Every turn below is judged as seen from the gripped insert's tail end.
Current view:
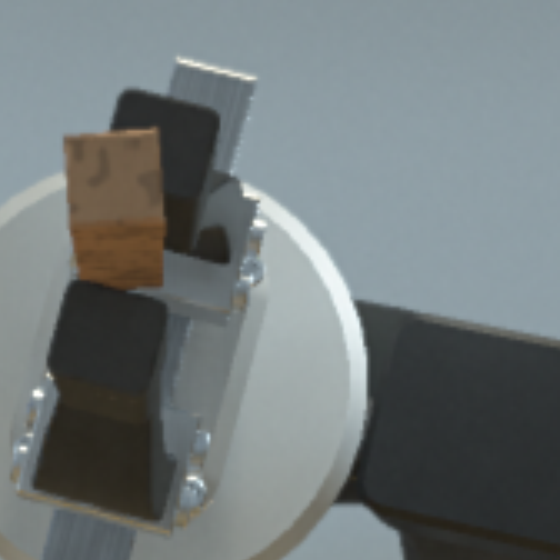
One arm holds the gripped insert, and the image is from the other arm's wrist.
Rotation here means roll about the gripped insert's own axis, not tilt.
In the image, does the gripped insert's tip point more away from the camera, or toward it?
toward

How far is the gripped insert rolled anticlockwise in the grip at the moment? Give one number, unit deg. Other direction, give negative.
-18.9
